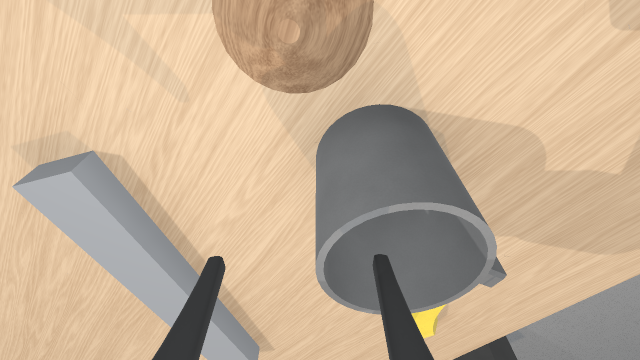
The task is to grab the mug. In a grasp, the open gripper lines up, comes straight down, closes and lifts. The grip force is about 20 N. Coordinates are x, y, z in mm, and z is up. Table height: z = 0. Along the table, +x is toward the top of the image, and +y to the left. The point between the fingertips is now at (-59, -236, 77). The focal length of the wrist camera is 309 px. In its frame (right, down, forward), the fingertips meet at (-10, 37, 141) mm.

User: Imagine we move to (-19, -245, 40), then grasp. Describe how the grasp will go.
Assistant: A finger hits the mug on the way in.

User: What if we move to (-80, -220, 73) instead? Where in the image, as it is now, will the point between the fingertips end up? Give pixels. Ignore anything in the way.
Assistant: (269, 282)

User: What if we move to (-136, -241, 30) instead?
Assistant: (312, 276)

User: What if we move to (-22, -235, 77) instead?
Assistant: (292, 200)

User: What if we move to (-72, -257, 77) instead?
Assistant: (342, 278)
